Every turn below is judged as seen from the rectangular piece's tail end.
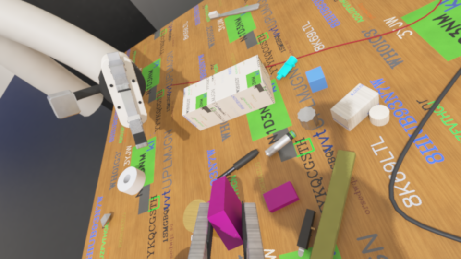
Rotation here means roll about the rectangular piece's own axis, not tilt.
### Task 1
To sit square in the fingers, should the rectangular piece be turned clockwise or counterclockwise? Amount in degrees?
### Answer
clockwise, 27.8°
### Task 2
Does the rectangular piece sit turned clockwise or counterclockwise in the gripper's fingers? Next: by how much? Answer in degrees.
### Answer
counterclockwise, 27.8°
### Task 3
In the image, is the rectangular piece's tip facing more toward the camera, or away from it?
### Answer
away
